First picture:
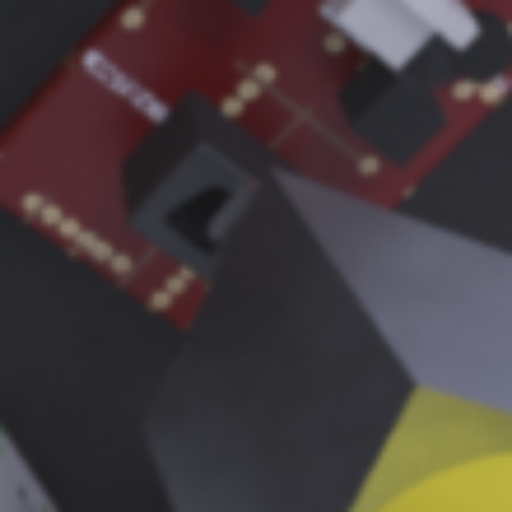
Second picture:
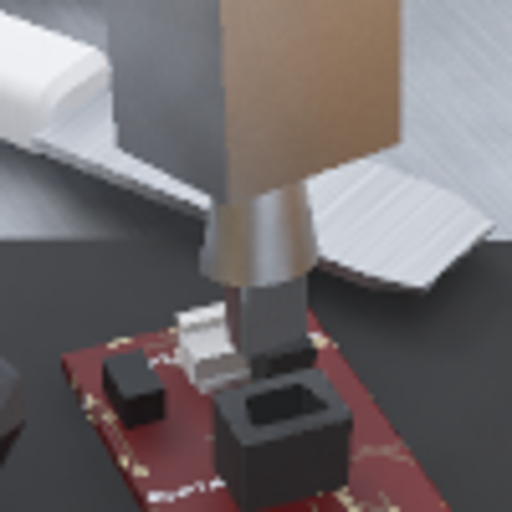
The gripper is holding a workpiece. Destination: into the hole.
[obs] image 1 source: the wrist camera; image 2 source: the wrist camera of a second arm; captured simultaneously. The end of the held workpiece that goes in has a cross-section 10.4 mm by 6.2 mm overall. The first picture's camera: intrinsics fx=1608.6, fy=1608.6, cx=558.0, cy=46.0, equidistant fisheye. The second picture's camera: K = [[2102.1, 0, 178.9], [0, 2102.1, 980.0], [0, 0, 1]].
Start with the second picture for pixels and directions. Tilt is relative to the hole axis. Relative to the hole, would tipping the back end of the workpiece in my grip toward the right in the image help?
Yes
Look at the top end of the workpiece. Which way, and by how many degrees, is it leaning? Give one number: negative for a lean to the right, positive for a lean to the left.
+3°
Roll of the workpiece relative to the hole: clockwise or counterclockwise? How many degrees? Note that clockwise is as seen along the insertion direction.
15 degrees counterclockwise
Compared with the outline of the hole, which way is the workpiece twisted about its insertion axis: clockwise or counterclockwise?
It's twisted counterclockwise.
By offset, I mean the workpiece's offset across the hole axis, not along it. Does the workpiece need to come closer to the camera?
Yes.
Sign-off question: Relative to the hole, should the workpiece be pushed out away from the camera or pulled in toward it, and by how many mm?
In toward the camera, 5 mm
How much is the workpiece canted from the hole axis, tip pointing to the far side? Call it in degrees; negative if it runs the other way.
-9
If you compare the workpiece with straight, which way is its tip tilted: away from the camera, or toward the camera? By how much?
Toward the camera, 9 degrees
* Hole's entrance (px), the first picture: (223, 229)
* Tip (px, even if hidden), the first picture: (268, 218)
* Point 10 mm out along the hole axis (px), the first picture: (235, 285)
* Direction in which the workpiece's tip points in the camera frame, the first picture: [-0.41, -0.31, 0.86]
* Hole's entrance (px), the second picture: (282, 403)
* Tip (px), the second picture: (263, 338)
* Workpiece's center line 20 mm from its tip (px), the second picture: (258, 187)
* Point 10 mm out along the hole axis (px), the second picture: (284, 338)
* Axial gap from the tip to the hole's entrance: 6 mm
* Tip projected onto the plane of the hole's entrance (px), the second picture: (262, 378)
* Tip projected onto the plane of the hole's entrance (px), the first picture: (259, 185)
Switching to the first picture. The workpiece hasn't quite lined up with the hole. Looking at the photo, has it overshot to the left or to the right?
It has overshot to the right.
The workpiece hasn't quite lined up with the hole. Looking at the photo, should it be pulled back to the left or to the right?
It should be pulled back to the left.
